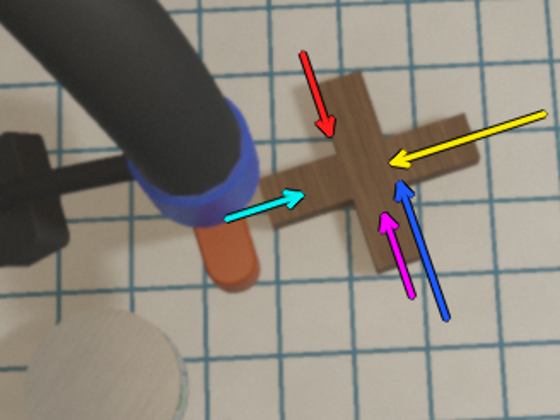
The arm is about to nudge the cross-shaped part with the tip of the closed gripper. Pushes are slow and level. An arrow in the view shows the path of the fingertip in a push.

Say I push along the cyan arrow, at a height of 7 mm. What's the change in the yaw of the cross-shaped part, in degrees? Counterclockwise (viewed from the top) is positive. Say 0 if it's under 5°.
0
